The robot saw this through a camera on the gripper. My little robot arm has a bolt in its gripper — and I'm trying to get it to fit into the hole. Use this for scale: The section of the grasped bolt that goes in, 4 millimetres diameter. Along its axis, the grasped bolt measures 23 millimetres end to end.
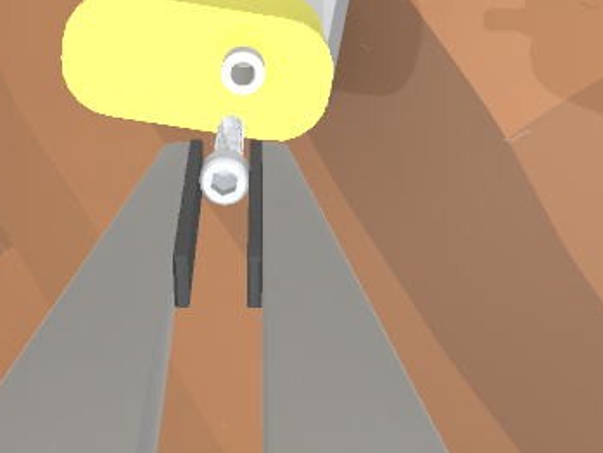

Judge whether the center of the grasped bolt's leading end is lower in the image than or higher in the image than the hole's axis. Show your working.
Tip at [231, 127], hole at [242, 74]
Gap along the axis ≈ 33.0 mm
Pushed straight in, it lands at [236, 69]
Its miss has a component of 4.4 px toward the top of the picture
Scale that way ≈ 5.38 px/mm
Offset = 4.4 / 5.38 = 0.8 mm
Answer: higher
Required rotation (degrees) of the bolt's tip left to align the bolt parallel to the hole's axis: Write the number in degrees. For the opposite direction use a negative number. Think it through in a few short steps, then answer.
Tip at [231, 127]
20 mm back along its center line: [225, 175]
If it were straight, that would be at [226, 177]
The difference has a component of 1.4 px left
At about 7.92 px/mm, that's 1.4 / 7.92 = 0.2 mm
Its rear end leans asin(0.2 / 20) = 1° that way, so its tip points right
Answer: 1
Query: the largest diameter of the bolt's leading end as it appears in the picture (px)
27
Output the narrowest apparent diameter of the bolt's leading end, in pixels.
26
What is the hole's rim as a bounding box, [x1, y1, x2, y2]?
[230, 62, 255, 86]
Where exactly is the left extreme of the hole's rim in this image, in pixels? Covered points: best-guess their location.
[230, 74]
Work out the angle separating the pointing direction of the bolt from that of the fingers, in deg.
8
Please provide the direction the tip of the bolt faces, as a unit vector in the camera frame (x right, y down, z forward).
[0.04, -0.34, 0.94]
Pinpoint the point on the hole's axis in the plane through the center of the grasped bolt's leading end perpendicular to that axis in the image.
[238, 133]
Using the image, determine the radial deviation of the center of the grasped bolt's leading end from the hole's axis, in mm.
1.4
